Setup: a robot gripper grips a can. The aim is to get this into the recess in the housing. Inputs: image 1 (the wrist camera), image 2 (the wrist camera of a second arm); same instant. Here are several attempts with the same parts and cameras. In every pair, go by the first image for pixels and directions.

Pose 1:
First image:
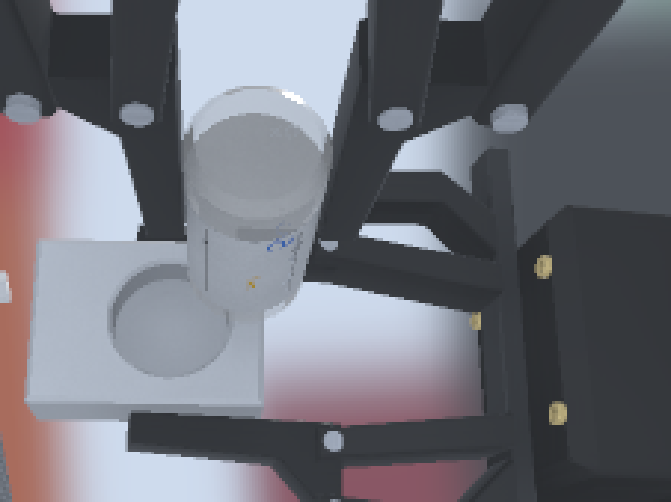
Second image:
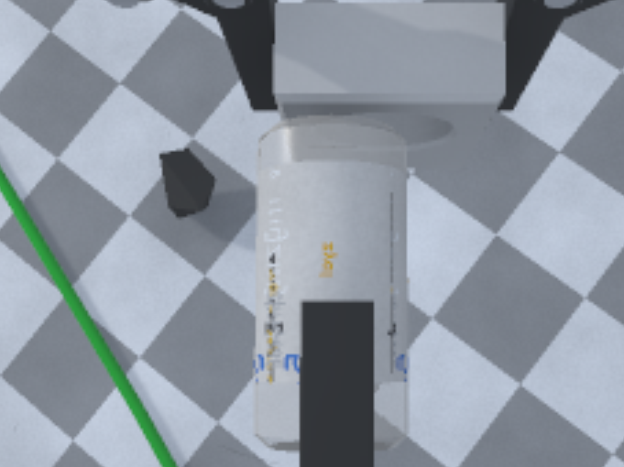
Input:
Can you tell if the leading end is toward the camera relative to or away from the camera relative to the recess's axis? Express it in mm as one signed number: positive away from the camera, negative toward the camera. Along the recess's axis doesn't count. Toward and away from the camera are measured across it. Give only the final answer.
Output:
8.6

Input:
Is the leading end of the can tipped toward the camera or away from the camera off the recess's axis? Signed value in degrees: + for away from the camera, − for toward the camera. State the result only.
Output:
0

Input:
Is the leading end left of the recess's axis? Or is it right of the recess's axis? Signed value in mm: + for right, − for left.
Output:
15.9
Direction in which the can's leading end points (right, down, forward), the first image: [-0.01, 0.28, 0.96]

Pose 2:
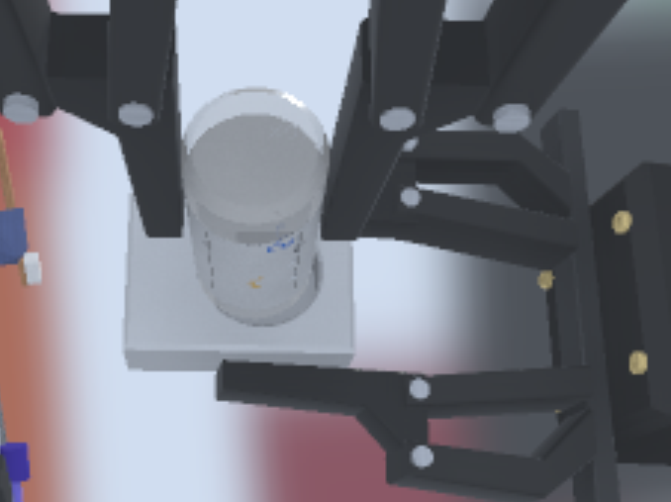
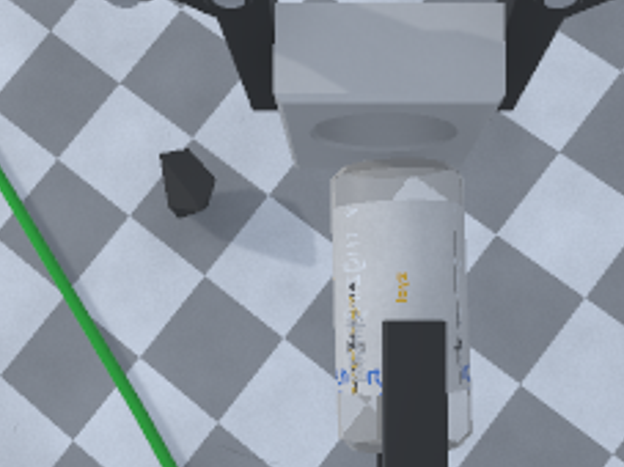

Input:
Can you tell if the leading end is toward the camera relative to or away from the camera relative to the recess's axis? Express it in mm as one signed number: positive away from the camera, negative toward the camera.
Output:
-2.6

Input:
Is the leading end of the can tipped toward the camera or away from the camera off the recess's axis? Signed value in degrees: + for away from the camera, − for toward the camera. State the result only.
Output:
2

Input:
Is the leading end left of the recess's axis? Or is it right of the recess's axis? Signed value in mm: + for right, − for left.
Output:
-1.8
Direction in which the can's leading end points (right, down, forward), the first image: [0.04, 0.25, 0.97]

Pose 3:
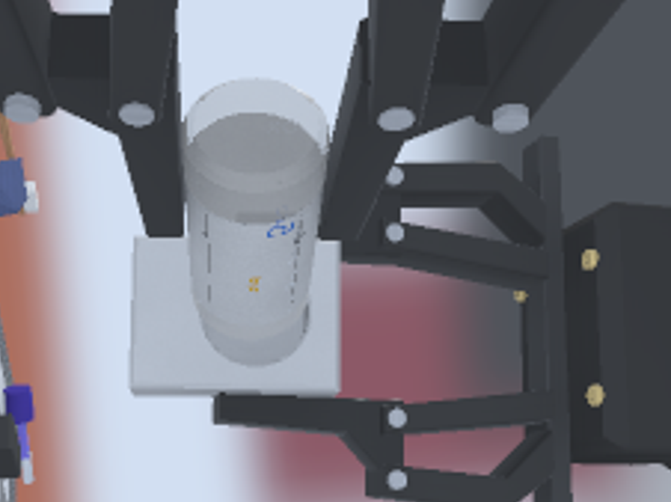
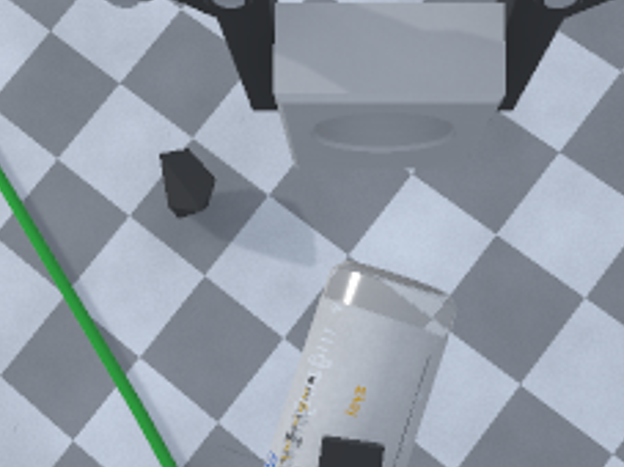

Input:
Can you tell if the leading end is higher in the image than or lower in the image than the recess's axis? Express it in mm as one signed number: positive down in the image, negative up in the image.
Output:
2.5

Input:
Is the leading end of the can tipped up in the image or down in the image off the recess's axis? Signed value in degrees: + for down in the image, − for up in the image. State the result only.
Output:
19

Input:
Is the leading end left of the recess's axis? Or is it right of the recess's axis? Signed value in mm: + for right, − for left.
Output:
-2.8
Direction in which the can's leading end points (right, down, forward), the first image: [0.01, 0.45, 0.89]

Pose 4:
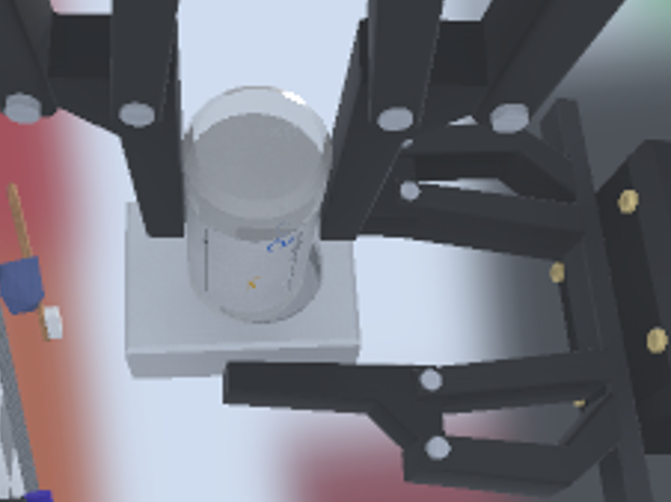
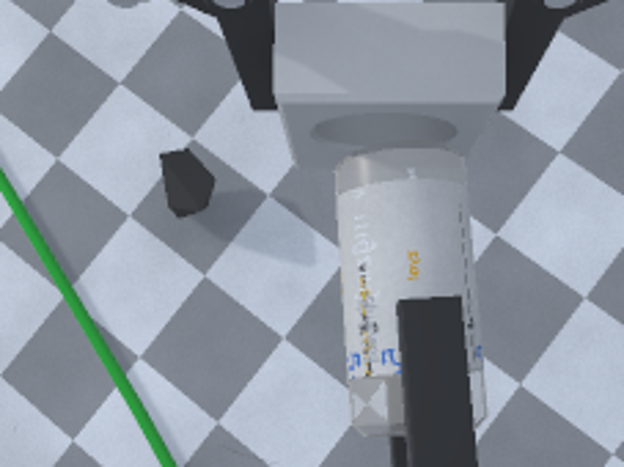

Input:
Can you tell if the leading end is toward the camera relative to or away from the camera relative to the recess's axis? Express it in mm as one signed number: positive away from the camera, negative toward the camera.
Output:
-3.0

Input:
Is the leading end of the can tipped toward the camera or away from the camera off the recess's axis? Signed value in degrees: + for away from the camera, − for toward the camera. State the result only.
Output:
4

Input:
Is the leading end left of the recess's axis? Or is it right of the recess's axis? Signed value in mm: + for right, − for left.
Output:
-3.4
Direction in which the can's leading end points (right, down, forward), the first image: [-0.01, 0.28, 0.96]

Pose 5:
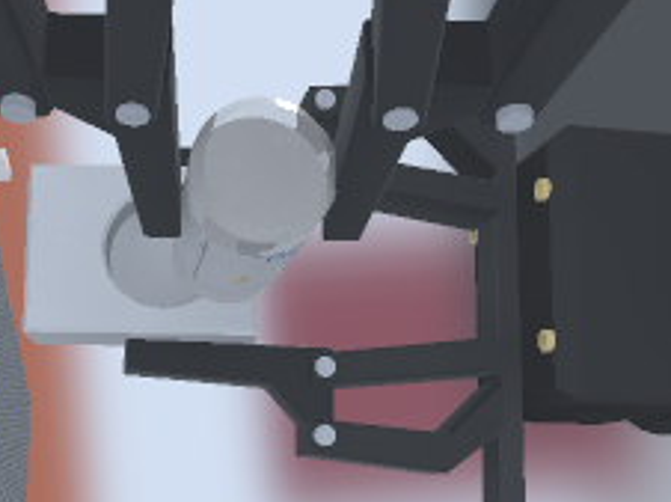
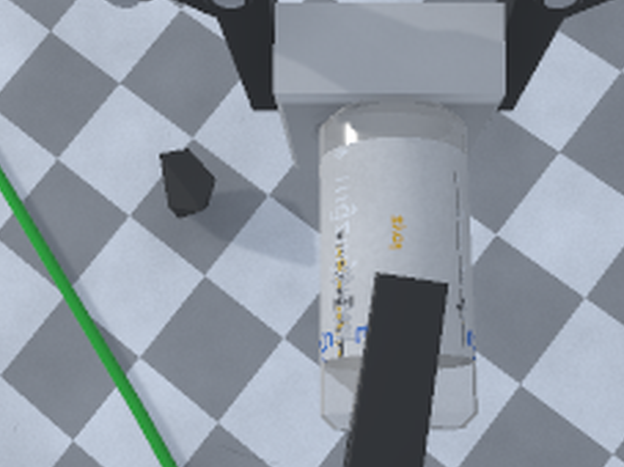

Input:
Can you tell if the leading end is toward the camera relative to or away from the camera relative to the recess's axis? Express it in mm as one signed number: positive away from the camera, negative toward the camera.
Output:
-2.2

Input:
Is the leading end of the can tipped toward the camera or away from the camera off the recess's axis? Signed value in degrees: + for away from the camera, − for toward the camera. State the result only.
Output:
1

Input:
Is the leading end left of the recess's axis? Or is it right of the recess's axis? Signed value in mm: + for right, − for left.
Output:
13.1
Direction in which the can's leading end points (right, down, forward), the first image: [-0.11, 0.12, 0.99]
